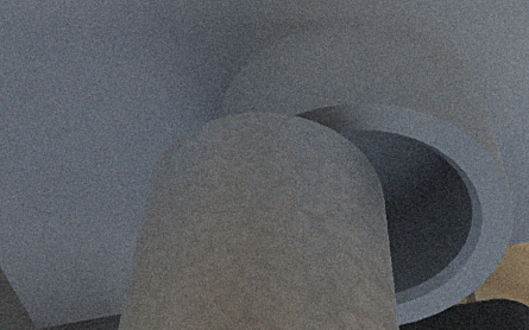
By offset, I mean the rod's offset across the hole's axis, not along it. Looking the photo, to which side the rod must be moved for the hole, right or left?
Right
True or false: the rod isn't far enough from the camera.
True
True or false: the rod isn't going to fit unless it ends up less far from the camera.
False
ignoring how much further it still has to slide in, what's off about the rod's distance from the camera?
it's too close
